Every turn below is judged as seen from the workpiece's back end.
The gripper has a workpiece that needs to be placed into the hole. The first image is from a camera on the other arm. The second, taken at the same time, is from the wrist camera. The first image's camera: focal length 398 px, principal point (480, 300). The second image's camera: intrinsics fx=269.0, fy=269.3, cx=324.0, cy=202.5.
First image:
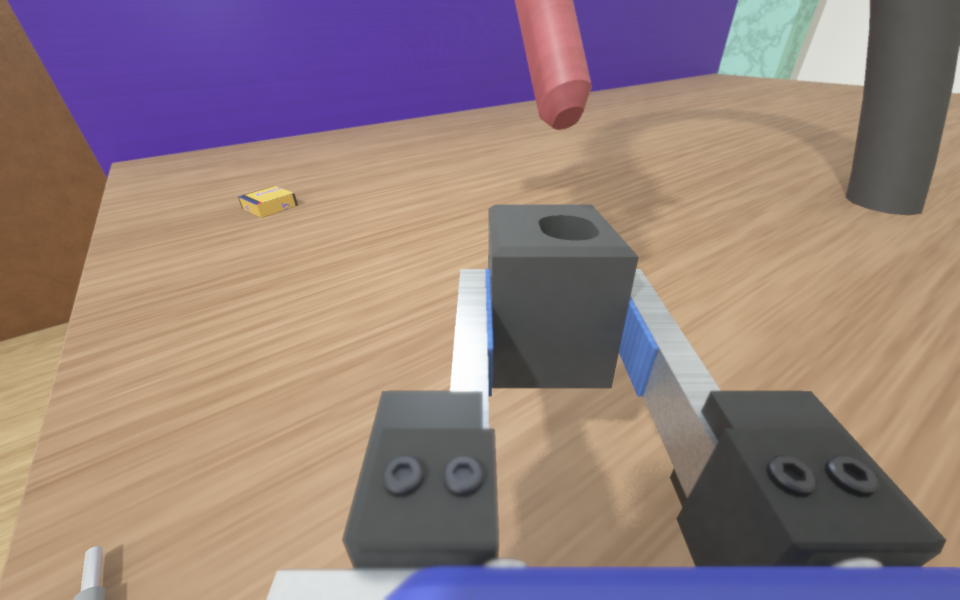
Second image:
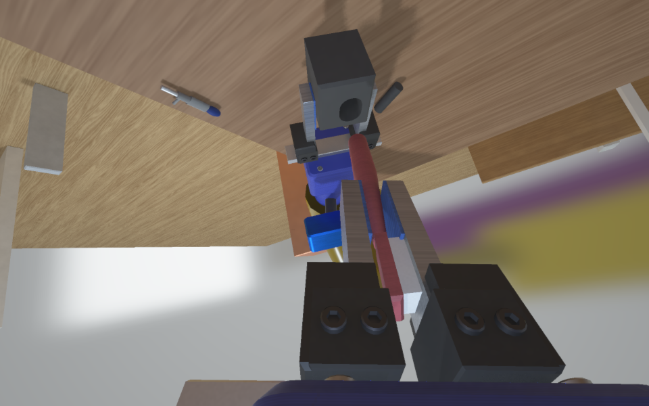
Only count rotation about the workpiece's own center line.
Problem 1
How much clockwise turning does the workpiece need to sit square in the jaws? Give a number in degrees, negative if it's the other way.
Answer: 10.9

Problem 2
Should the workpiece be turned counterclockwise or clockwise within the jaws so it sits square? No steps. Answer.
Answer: Clockwise
